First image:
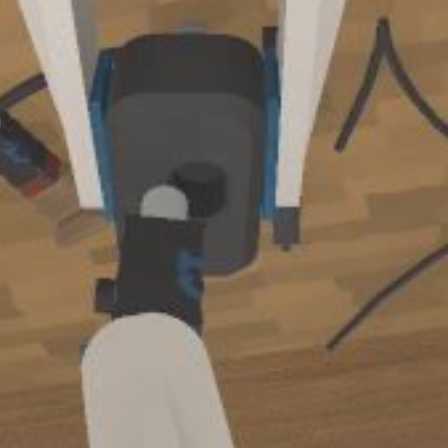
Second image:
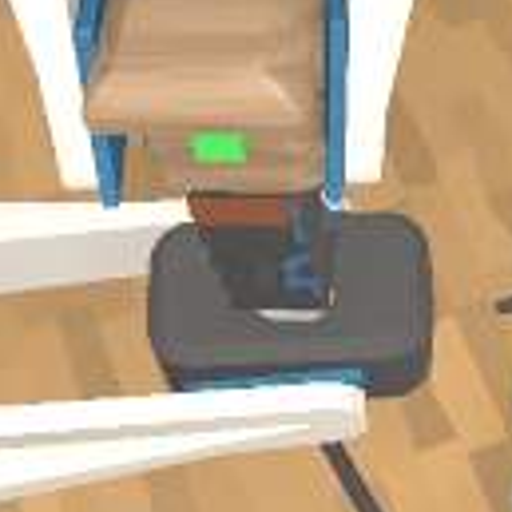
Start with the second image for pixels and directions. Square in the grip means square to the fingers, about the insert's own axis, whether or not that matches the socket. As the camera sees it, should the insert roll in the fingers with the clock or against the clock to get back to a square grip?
against the clock

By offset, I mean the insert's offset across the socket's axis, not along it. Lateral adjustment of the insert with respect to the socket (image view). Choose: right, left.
Left

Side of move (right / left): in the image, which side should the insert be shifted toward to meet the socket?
Left

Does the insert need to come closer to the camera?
No.

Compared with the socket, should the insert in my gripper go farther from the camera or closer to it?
It should go farther from the camera.

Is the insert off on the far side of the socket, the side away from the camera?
No

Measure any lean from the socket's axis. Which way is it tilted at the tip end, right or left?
right

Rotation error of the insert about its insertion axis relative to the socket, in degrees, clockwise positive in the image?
+8
